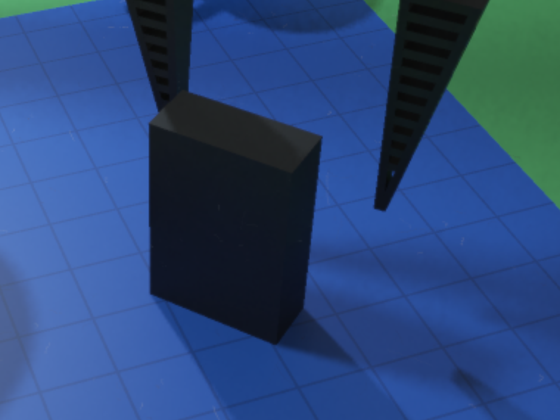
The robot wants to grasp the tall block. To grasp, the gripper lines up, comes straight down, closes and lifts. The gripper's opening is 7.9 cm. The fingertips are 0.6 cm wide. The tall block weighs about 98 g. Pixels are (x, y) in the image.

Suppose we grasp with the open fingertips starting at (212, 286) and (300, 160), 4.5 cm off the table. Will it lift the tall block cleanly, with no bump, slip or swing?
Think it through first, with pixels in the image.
Way in: clear.
The fingers overlap it by 3.7 cm from their tips.
Width at the pads: 2.4 cm
Once gripped, the pads press on it head-on.
Weight: about 98 g
Center of mass: (230, 220), 1.1 cm horizontally from the middle of where it's gripped
The pads can hold that.
Answer: Yes
